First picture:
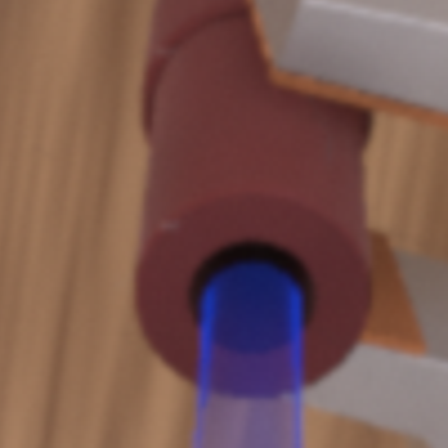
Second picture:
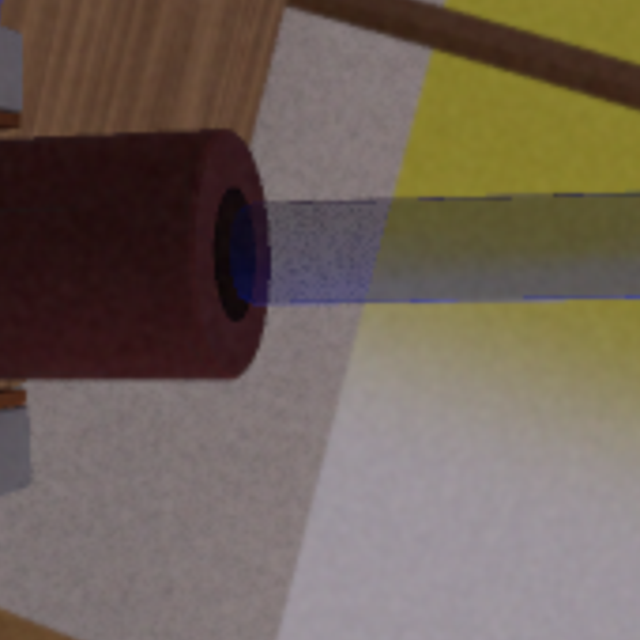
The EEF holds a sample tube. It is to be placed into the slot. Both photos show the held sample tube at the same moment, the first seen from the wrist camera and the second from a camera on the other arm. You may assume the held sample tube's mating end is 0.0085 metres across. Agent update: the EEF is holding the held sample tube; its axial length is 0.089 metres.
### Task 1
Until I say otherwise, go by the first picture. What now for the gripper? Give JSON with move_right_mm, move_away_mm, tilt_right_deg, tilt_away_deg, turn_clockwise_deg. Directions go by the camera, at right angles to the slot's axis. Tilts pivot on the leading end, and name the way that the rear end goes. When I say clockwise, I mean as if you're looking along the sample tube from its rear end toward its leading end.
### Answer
{"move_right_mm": 0.0, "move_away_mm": 0.0, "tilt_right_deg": 0, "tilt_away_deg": 0, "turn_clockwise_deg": 0}
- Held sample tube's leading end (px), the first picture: [252, 302]
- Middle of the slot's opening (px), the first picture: [252, 298]
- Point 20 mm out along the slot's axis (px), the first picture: [249, 412]
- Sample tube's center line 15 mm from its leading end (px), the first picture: [250, 387]
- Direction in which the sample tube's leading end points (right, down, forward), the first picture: [0.01, -0.53, 0.85]
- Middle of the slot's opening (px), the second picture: [235, 254]
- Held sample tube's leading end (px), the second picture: [244, 254]
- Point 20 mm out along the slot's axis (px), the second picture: [471, 249]
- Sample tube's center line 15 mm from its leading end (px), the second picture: [420, 250]
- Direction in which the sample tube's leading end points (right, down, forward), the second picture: [-0.98, 0.02, 0.18]
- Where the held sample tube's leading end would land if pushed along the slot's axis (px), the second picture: [235, 254]
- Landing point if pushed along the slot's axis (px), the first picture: [252, 298]
